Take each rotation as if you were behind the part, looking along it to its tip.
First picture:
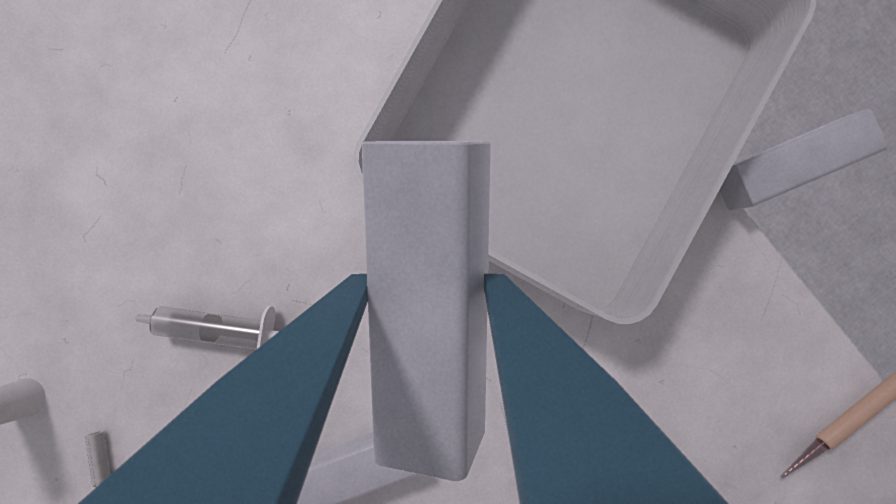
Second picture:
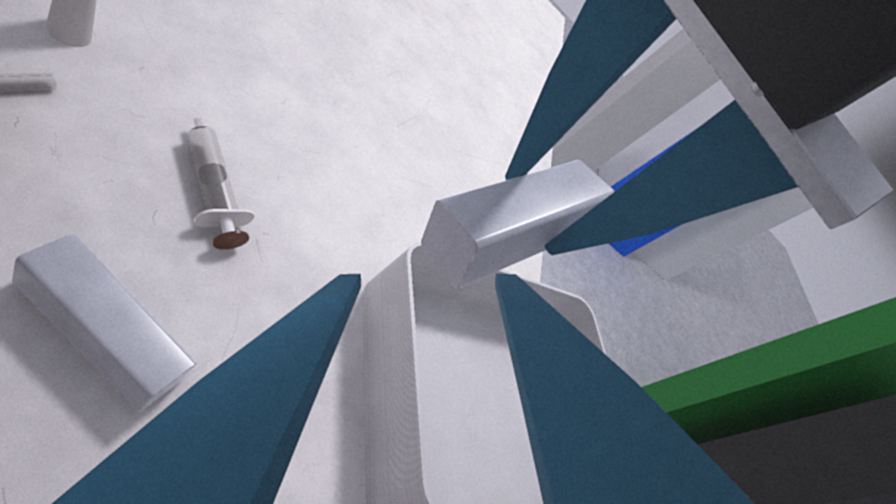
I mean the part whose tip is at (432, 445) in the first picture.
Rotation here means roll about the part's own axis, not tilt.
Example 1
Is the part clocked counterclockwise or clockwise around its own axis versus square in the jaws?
clockwise
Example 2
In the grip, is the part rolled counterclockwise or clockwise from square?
clockwise
